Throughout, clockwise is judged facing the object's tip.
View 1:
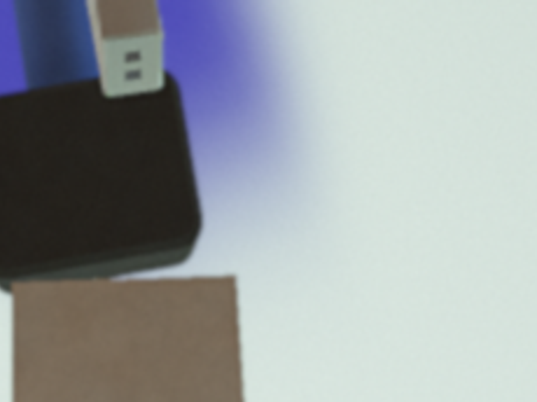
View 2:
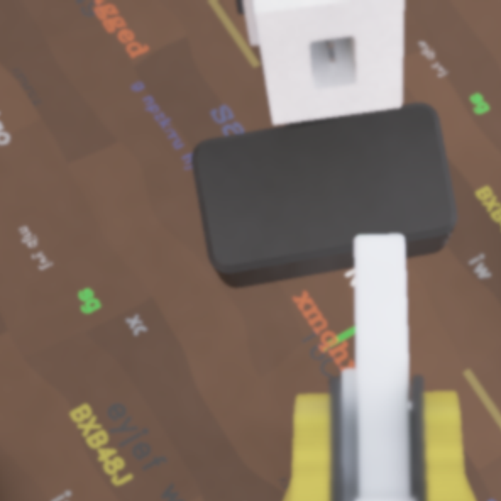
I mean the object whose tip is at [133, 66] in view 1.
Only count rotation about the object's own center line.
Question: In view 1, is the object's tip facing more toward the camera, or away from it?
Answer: Toward
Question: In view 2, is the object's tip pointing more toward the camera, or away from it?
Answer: Away
